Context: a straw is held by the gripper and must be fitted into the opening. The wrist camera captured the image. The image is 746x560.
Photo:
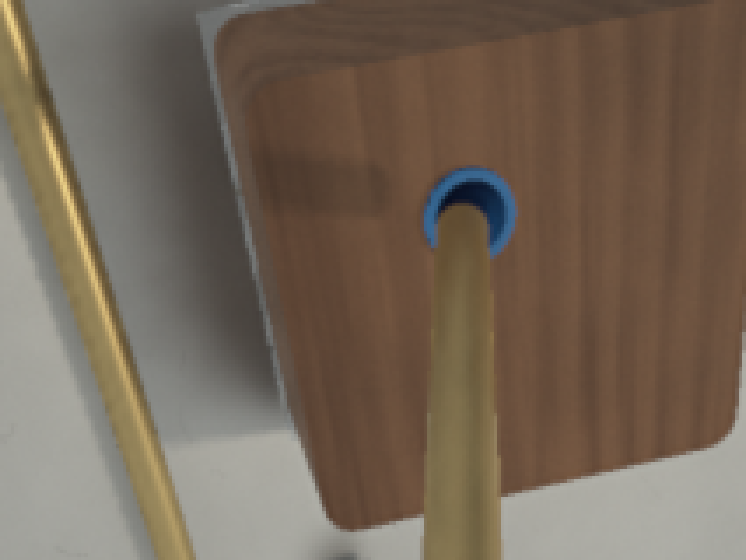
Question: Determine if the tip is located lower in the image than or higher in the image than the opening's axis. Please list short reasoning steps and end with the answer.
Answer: Tip at [462, 231], opening at [471, 219]
Gap along the axis ≈ 11.2 mm
Pushed straight in, it lands at [444, 207]
Its miss has a component of 14.6 px toward the top of the picture
Scale that way ≈ 6.01 px/mm
Offset = 14.6 / 6.01 = 2.4 mm
Answer: higher
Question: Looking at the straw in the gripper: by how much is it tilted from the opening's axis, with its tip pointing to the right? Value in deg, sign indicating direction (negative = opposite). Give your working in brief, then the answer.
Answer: Tip at [462, 231]
50 mm back along its center line: [462, 374]
If it were straight, that would be at [562, 368]
The difference has a component of 96.5 px to the left
At about 7.17 px/mm, that's 96.5 / 7.17 = 13.5 mm
Its tail end leans asin(13.5 / 50) = 16° that way, so its tip points to the right
Answer: 16
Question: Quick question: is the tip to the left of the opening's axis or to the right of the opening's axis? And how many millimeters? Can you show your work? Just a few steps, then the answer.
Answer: Tip at [462, 231], opening at [471, 219]
Gap along the axis ≈ 11.2 mm
Pushed straight in, it lands at [444, 207]
Its miss has a component of 26.6 px to the left
Scale that way ≈ 5.62 px/mm
Offset = 26.6 / 5.62 = 4.7 mm
Answer: left, 4.7 mm
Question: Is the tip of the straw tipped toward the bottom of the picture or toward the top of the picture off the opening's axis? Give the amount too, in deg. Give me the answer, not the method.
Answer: 0 degrees
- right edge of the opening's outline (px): [506, 215]
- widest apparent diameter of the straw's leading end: 54 px
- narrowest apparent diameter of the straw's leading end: 52 px
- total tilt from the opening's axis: 16 degrees
